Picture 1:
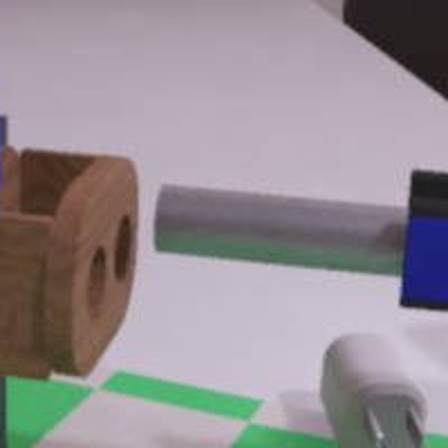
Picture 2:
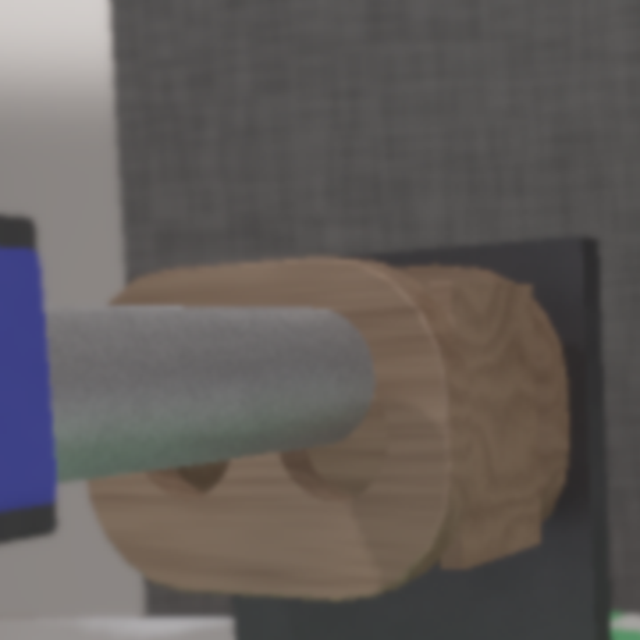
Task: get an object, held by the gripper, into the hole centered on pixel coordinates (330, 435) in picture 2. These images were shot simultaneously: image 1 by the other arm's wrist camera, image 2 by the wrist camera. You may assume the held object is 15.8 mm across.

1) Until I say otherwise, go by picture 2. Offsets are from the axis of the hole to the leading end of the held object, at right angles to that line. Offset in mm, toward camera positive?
4.1 mm
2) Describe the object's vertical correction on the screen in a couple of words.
Move it down
